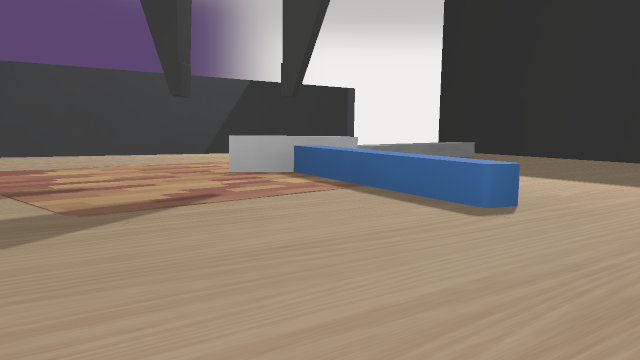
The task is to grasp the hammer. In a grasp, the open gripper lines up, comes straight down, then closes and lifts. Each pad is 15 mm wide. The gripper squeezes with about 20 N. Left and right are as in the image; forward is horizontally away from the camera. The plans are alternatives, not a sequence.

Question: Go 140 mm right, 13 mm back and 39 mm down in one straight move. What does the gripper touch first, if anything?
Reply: The hammer

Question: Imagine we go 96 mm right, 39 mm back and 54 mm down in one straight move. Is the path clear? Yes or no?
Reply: No

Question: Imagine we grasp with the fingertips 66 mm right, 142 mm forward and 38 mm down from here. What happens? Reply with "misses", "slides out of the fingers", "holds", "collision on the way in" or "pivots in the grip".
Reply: slides out of the fingers

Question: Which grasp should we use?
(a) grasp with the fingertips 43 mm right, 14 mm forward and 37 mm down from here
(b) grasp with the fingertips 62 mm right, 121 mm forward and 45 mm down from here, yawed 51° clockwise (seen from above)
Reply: (b)

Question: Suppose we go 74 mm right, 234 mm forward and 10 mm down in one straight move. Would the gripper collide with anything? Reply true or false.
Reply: false

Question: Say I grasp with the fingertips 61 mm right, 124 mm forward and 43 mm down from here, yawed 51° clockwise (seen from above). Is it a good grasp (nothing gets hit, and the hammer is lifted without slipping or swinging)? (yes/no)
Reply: yes

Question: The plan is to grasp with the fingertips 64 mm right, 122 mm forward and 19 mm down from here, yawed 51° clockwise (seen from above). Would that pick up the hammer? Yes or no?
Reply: No

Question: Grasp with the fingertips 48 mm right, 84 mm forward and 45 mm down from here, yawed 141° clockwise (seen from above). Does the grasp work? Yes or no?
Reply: Yes

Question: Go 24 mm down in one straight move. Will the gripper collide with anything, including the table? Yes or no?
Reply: No

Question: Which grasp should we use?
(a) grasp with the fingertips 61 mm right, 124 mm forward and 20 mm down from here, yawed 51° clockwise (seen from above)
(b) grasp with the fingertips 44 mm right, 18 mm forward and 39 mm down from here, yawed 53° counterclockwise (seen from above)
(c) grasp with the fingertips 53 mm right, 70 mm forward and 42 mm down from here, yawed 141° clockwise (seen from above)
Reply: (c)
